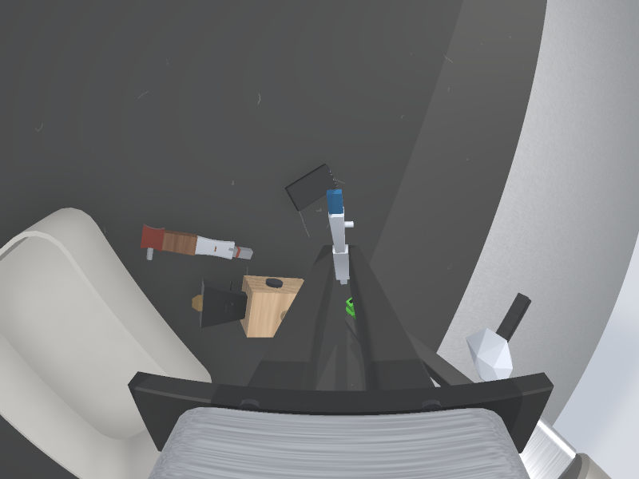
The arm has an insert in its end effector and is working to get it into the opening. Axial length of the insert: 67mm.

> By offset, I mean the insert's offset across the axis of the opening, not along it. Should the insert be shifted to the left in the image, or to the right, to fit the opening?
It should be shifted to the right.
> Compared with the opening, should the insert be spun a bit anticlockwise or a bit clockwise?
anticlockwise
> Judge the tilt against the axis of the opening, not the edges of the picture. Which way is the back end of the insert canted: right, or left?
It's canted right.
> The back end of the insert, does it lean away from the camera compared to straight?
No
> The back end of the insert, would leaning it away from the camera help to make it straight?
Yes
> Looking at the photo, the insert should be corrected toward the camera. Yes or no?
No
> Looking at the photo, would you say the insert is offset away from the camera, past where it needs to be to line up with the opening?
No
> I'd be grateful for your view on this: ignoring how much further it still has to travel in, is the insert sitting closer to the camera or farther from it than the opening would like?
closer
